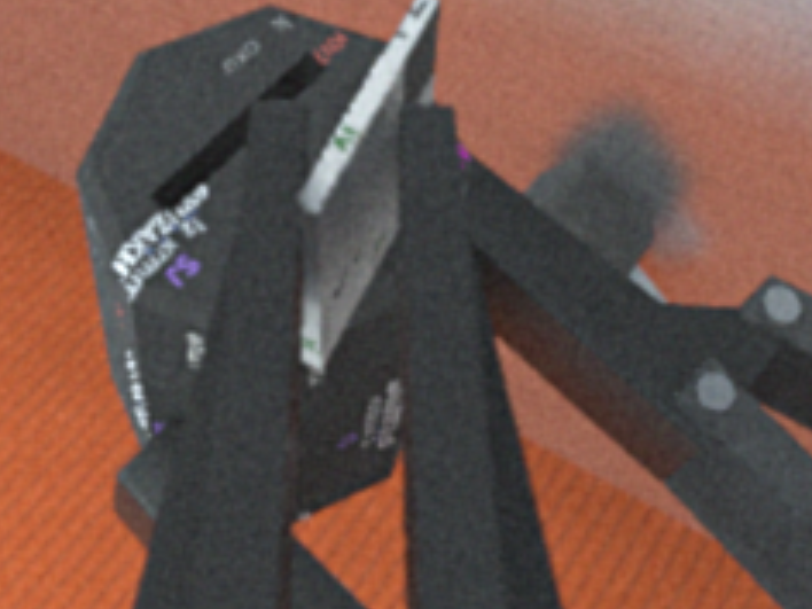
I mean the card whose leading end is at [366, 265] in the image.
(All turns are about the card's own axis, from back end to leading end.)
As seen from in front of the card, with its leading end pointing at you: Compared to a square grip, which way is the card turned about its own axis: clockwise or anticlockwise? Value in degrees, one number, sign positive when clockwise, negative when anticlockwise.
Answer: -26

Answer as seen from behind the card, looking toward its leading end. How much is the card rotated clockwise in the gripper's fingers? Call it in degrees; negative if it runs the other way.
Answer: 26
